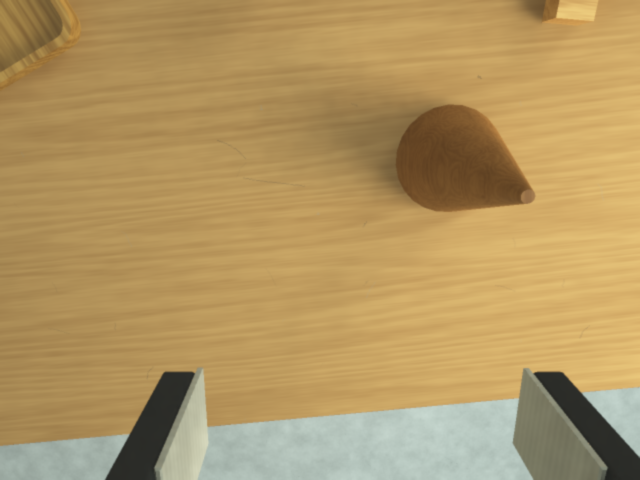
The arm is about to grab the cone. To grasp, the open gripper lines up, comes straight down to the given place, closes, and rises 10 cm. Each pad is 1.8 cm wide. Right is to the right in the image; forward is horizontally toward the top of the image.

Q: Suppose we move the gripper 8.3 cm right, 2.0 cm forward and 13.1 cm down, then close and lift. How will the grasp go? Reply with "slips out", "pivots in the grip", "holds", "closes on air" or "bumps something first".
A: holds

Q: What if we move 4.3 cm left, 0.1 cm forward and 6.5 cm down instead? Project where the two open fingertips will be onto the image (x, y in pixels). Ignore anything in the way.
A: [116, 283] and [308, 283]
